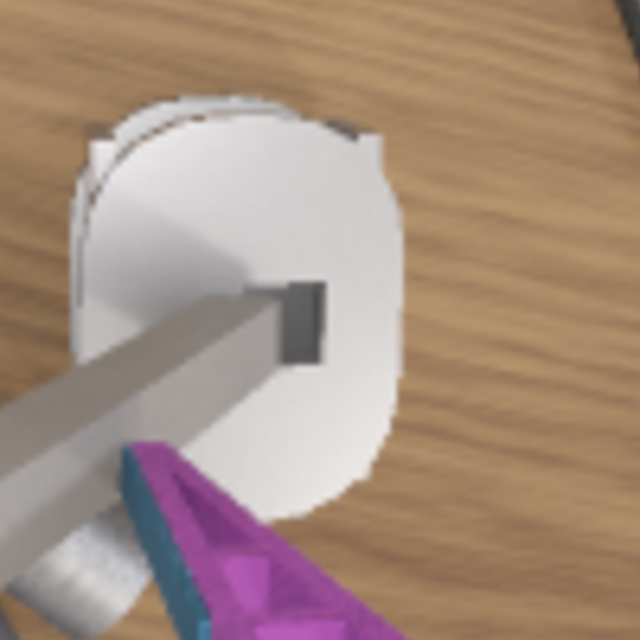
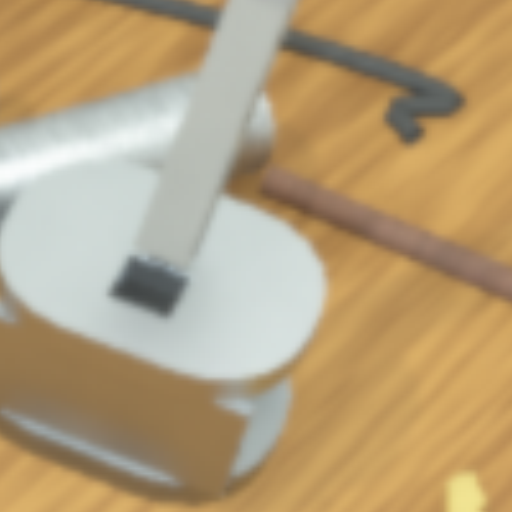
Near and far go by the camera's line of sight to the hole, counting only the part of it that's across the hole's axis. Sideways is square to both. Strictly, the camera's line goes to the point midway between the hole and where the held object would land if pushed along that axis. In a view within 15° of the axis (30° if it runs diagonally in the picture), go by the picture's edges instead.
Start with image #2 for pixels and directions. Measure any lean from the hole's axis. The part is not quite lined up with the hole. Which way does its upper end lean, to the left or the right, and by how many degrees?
To the right, 5°

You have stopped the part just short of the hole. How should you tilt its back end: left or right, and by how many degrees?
Left, 5°

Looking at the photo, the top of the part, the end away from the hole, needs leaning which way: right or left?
left

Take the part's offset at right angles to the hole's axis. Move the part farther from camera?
No

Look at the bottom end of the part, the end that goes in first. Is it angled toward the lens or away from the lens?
toward

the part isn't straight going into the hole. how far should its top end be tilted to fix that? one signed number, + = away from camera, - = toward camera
-26°
